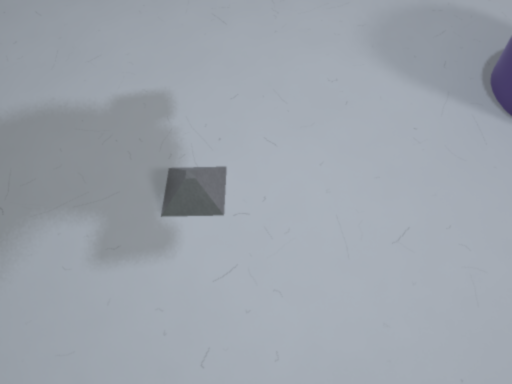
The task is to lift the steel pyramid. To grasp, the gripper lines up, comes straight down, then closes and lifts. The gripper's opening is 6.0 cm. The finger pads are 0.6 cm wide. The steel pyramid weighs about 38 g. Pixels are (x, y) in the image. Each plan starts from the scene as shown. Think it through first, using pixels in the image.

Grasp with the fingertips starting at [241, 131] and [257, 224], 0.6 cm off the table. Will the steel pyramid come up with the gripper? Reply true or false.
Way in: clear.
Between the pads: nothing. They close 1.5 cm to the side of it.
Answer: false

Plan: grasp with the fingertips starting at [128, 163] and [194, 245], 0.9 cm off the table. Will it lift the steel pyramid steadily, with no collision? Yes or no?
Way in: clear.
Between the pads: nothing. They close 0.5 cm short of it.
Answer: No
